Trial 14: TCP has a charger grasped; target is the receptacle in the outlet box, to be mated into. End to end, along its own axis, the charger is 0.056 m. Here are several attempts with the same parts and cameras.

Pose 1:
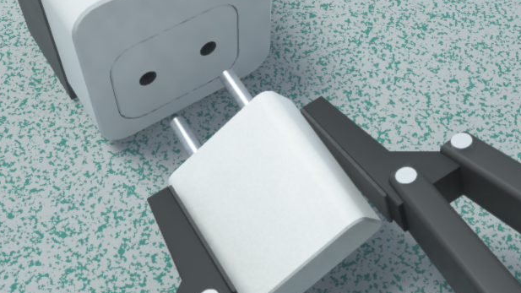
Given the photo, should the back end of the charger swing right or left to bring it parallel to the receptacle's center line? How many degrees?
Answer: Right, 3 deg
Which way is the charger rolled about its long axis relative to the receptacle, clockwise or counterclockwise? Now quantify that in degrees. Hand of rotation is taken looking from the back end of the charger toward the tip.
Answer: Counterclockwise, 35 deg
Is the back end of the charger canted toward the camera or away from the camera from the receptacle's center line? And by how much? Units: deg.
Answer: Away, 1 deg

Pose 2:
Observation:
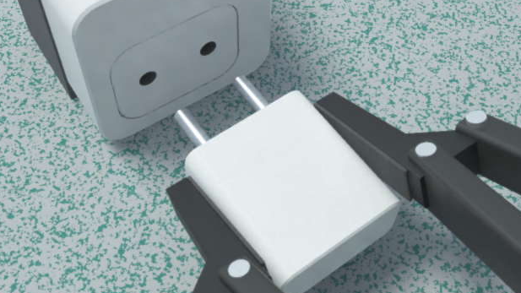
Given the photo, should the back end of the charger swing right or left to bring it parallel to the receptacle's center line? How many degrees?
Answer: Left, 2 deg
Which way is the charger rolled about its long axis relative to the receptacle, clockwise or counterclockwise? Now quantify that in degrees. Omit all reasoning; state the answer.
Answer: Clockwise, 1 deg
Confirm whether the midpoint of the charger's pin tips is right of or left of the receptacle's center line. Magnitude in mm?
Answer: Right, 1 mm
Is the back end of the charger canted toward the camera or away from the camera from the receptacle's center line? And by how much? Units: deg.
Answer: Away, 2 deg

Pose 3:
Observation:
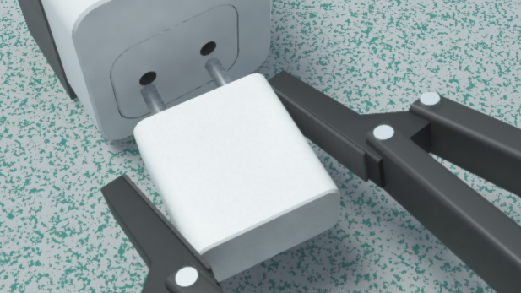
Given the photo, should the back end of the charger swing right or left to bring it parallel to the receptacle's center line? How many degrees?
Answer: Right, 6 deg
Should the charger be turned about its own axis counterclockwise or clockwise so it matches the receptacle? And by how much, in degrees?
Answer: Clockwise, 2 deg
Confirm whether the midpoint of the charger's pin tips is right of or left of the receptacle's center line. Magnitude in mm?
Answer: Left, 2 mm
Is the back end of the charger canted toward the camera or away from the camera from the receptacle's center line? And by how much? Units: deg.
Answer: Toward, 7 deg

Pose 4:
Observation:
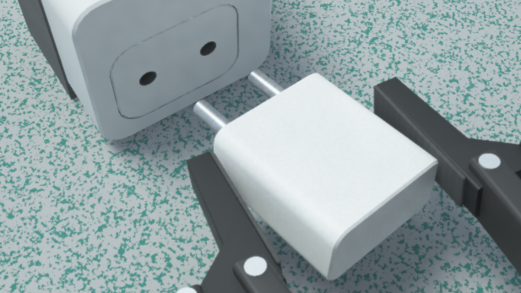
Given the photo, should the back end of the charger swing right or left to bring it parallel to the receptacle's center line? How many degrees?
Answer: Left, 11 deg
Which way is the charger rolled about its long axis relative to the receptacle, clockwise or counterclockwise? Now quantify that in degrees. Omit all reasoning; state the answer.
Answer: Clockwise, 9 deg
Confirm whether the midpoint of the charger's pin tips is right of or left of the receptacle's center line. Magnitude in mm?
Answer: Right, 6 mm
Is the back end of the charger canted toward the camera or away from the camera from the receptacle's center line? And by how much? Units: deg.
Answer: Toward, 3 deg

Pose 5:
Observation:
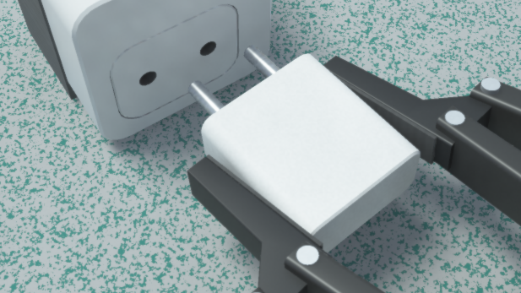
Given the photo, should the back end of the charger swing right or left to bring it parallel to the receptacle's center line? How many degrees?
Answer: Left, 6 deg
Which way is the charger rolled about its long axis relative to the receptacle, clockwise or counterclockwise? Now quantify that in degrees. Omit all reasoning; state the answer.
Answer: Counterclockwise, 2 deg
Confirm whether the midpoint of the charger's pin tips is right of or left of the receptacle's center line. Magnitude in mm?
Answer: Right, 9 mm
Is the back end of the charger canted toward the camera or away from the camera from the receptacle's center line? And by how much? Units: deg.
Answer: 0 deg
